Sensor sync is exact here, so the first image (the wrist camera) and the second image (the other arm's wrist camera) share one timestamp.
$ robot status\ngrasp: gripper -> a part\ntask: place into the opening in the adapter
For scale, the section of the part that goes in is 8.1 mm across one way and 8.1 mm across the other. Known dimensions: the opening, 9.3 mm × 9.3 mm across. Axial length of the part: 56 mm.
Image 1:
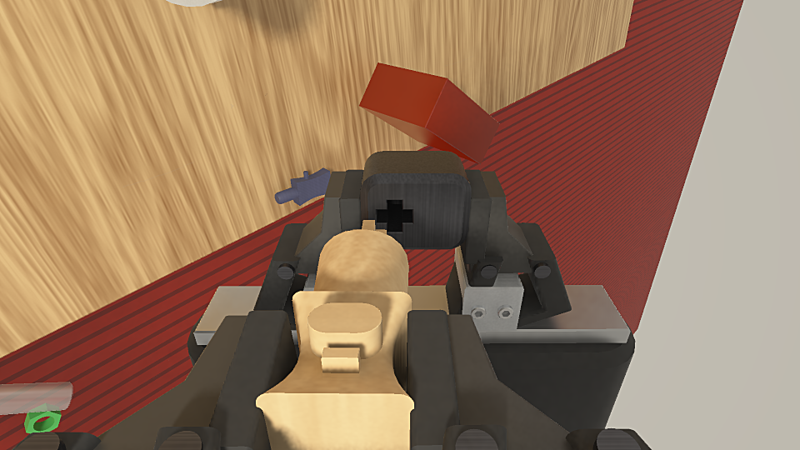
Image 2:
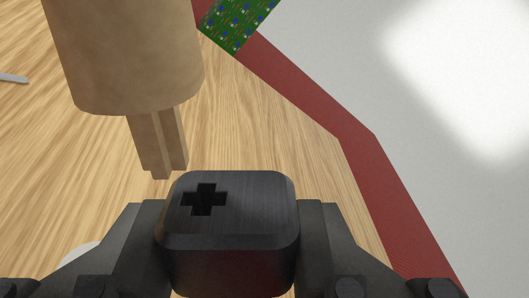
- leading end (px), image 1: (369, 234)
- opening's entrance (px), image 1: (394, 216)
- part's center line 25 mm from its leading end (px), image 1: (360, 300)
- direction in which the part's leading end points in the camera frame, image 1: [0.01, -0.48, 0.88]
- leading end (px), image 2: (167, 166)
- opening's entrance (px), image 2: (203, 198)
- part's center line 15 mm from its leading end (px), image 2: (148, 93)
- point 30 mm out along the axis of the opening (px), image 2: (179, 52)
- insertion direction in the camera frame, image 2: [0.00, 0.82, 0.58]
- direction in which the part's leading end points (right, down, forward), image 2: [0.02, 0.82, 0.57]
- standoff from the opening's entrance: 9 mm
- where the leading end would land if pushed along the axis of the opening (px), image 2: (175, 199)
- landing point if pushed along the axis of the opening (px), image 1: (371, 217)

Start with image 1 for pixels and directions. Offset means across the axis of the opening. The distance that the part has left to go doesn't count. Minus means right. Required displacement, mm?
-6 mm

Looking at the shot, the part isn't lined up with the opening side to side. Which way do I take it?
Right

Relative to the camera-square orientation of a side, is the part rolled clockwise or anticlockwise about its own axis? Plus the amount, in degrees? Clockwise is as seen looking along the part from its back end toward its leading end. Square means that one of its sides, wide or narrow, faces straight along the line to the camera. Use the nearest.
9° anticlockwise

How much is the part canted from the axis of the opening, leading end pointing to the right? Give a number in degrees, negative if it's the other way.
1

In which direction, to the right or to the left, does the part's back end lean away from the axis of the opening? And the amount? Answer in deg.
1° left

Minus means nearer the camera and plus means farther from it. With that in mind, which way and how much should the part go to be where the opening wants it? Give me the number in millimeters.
-1 mm

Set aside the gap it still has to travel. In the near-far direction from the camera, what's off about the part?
It's too far from the camera.

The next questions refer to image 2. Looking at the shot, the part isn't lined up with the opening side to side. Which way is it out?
Left
